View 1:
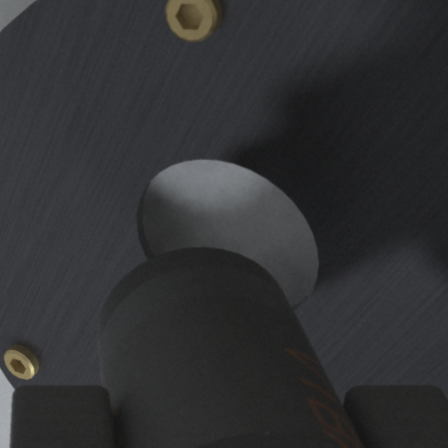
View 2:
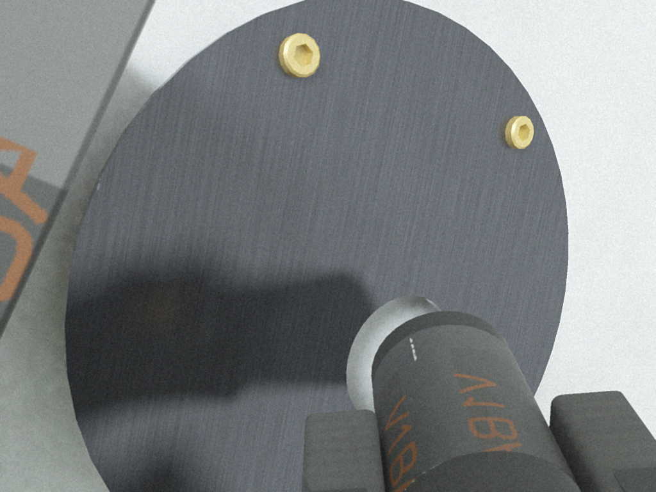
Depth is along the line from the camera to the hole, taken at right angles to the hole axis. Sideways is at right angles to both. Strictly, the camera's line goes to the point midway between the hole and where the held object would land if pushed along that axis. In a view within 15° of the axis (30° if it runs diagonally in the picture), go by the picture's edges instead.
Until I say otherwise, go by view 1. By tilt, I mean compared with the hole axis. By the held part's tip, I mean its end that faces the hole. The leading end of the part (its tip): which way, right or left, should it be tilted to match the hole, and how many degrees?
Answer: Right, 26°
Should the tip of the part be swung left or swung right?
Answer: It should be swung right.
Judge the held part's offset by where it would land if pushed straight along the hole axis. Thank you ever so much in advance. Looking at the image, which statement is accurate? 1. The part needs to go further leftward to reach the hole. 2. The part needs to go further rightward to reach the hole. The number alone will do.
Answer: 1
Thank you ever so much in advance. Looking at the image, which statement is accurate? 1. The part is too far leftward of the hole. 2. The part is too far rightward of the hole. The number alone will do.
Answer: 2
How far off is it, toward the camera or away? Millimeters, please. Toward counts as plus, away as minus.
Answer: -3 mm
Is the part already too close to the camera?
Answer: No
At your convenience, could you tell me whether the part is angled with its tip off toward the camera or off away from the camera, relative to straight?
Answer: Away
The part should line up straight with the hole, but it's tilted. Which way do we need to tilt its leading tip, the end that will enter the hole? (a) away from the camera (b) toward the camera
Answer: b
